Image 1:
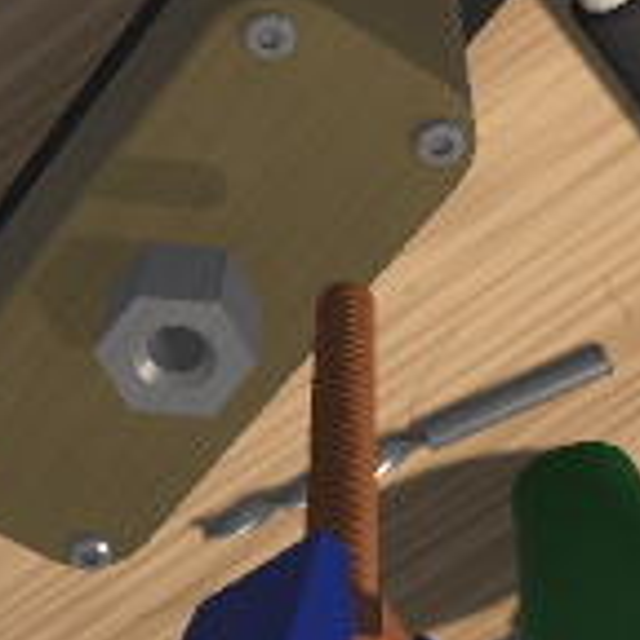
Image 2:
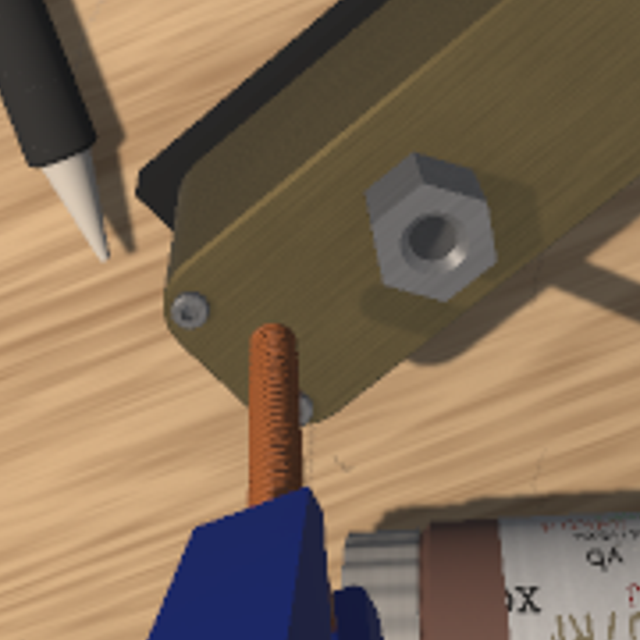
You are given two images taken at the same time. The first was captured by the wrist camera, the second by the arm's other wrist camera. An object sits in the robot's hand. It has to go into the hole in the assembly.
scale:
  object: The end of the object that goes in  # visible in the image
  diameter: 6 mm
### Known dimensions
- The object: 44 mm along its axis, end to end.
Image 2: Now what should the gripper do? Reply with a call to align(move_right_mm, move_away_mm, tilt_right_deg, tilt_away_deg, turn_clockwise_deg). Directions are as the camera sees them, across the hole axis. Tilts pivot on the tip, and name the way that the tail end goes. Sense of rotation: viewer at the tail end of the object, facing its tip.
align(22.3, -5.5, 0, 0, 0)

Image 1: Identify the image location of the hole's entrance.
(175, 357)

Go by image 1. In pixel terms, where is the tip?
(346, 303)

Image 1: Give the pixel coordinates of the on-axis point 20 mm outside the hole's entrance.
(147, 497)

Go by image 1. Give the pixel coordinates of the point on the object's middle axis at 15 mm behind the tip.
(343, 408)

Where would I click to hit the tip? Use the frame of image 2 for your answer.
(273, 342)

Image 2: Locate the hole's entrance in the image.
(434, 243)

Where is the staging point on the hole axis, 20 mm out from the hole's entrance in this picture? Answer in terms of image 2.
(461, 328)

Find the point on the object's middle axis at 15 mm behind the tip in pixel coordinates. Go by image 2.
(275, 417)

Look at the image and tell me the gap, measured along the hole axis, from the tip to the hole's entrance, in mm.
8.1

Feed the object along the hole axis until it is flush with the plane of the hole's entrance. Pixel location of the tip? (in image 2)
(272, 307)

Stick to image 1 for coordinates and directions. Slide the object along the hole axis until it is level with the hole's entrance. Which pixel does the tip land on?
(347, 254)

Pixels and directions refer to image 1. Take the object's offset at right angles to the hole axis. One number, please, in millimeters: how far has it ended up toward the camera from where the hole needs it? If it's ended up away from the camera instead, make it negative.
+15.6 mm

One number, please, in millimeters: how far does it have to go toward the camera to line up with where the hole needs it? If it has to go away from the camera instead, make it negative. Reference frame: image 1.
-15.6 mm
